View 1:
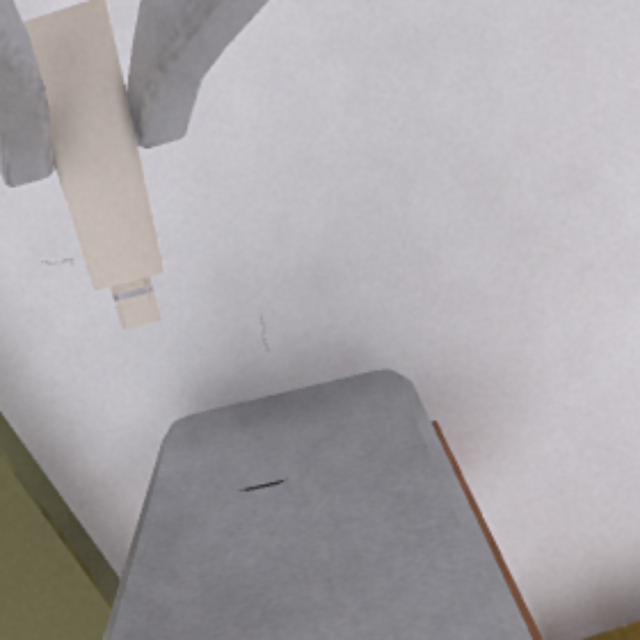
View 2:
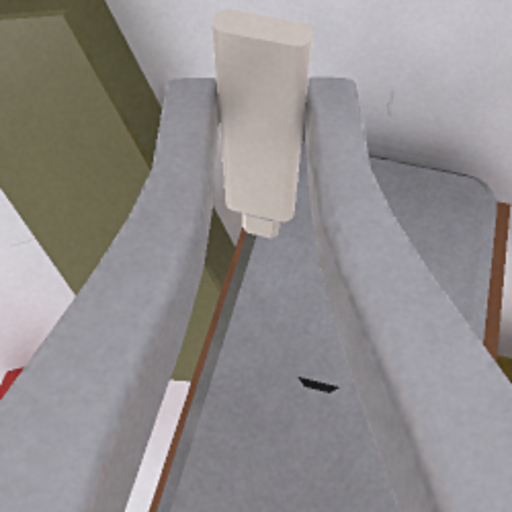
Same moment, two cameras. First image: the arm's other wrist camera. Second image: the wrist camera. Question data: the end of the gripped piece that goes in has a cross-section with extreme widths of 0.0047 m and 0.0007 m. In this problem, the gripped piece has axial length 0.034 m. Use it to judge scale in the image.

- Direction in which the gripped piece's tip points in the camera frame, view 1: [0.26, 0.93, 0.27]
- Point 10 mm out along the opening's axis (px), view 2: (320, 346)
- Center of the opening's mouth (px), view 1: (262, 486)
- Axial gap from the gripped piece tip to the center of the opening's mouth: 19.8 mm
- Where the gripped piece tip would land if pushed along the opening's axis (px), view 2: (260, 317)
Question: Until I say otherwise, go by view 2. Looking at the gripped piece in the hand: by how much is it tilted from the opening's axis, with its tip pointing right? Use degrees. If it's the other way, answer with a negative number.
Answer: -1
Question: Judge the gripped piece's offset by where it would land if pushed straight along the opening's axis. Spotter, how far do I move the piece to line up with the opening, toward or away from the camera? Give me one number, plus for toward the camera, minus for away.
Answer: +9.3 mm
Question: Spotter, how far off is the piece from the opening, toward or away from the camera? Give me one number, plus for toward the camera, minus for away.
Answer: -9.3 mm
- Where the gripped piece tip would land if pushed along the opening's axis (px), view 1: (184, 482)
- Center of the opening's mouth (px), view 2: (318, 385)
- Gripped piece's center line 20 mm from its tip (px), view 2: (261, 122)
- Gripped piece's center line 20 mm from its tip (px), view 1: (94, 149)
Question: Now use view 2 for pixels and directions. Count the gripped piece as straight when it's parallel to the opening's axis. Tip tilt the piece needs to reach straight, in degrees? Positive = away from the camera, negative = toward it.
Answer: +3°
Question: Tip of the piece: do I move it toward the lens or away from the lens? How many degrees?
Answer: Away from the lens, 3°
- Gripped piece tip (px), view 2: (259, 233)
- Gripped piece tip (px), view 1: (141, 325)
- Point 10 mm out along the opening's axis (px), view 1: (241, 402)
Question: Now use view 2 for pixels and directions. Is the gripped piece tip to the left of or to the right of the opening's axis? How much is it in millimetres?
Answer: 7.8 mm left
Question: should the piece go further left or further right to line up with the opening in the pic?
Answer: further right
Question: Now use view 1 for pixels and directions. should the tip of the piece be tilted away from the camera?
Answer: yes
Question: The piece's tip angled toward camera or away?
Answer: toward
